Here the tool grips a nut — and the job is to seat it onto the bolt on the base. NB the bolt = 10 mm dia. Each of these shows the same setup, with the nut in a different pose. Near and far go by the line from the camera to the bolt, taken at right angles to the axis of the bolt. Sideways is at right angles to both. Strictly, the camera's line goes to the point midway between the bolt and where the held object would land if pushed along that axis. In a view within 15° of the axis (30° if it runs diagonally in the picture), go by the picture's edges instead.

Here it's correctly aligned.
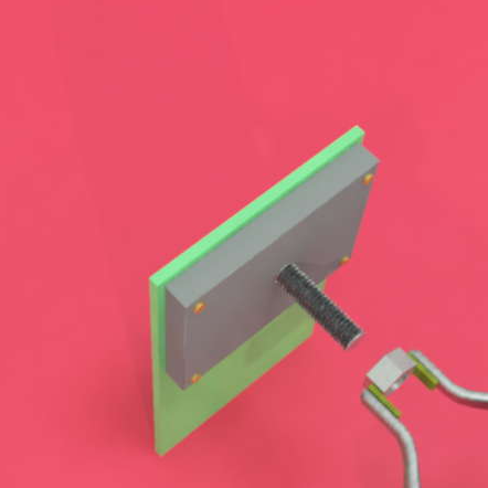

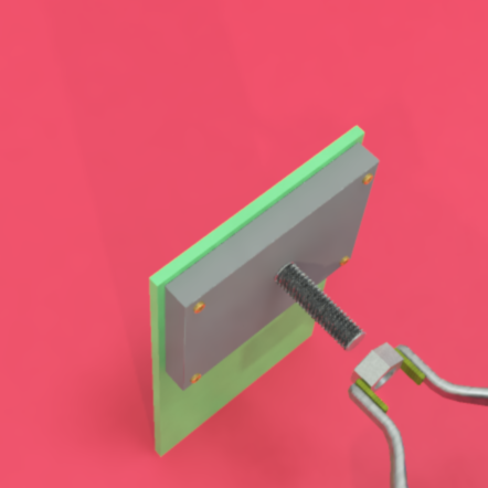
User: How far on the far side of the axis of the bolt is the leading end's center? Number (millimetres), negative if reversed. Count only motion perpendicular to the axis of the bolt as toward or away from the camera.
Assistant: +3.9

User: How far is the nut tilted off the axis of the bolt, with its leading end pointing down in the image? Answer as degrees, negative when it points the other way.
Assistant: 0

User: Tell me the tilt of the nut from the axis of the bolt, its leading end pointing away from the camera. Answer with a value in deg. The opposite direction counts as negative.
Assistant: 0
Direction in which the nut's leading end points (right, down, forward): [-0.64, -0.65, 0.41]
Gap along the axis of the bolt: 6.5 mm

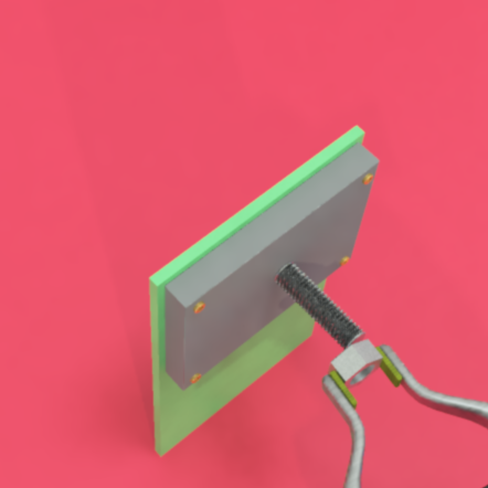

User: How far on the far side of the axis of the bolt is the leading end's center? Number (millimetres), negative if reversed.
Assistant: -2.4

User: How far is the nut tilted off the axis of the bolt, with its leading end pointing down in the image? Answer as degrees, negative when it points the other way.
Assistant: -7

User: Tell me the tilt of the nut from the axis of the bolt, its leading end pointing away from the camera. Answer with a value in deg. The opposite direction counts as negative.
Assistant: +3
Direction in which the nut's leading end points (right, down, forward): [-0.53, -0.71, 0.45]
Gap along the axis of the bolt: 1.4 mm

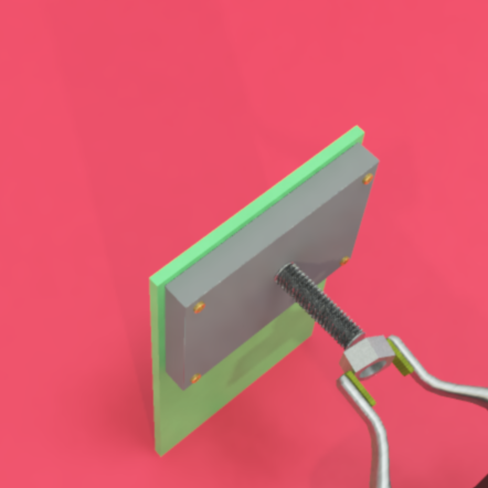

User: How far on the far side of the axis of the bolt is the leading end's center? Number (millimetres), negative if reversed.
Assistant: +1.3

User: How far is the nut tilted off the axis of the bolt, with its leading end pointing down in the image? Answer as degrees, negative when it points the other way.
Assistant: -14

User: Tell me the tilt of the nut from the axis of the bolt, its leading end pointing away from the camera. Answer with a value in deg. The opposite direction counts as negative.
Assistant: +5
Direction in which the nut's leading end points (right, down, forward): [-0.42, -0.78, 0.47]
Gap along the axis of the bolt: 2.2 mm

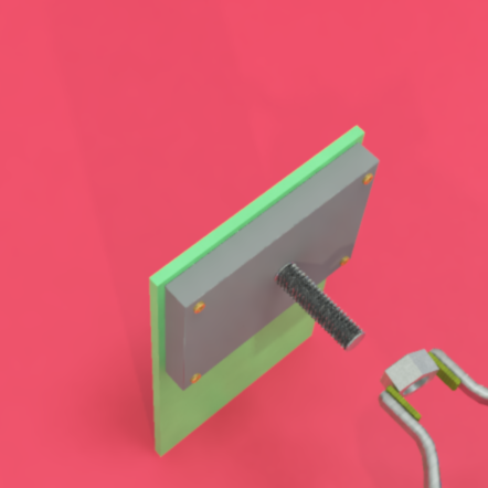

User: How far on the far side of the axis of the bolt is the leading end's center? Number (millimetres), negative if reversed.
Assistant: -8.8

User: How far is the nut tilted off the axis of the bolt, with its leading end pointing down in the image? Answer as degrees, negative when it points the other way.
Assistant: -10

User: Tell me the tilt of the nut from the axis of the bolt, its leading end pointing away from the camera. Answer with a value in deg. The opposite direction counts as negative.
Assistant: +3
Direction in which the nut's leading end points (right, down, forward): [-0.49, -0.76, 0.44]
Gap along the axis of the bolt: 17.6 mm

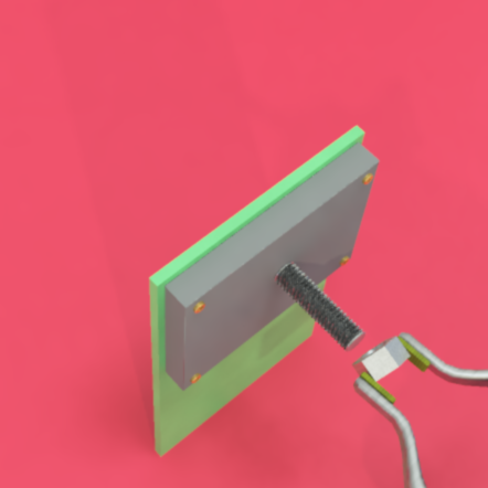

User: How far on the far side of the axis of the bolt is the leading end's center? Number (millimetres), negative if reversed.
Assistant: +1.0

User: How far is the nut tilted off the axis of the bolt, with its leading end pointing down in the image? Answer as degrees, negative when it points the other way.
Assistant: -11

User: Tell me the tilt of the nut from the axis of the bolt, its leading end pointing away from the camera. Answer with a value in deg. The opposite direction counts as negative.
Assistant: -17
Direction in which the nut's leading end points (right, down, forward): [-0.56, -0.82, 0.12]
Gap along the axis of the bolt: 5.8 mm

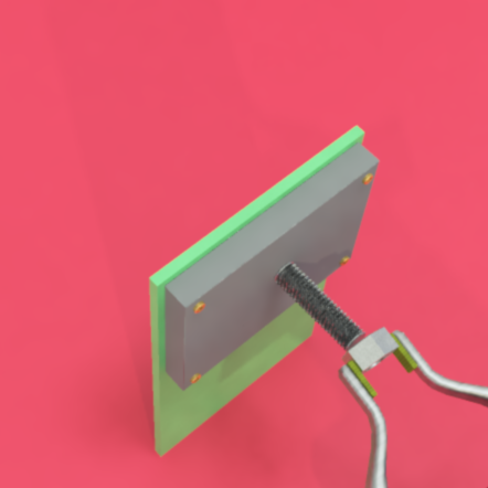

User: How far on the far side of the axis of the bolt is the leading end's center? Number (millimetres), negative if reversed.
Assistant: -3.2

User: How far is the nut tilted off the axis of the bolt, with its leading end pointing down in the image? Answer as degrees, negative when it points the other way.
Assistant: -8

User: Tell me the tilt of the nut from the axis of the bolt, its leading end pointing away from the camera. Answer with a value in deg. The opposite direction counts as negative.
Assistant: -6
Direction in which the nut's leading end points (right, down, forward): [-0.56, -0.77, 0.30]
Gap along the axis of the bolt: 2.1 mm

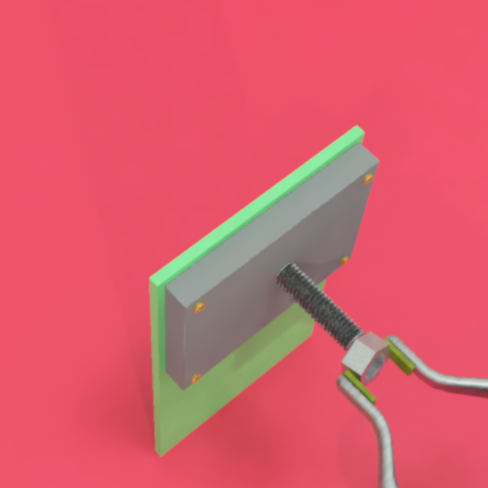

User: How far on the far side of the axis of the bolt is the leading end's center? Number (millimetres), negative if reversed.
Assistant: -0.3

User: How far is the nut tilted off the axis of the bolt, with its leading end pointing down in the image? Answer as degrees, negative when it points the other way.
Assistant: +10

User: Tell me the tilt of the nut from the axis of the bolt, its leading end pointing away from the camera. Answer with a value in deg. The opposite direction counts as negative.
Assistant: +7
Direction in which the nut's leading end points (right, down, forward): [-0.70, -0.48, 0.53]
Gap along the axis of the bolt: 2.5 mm
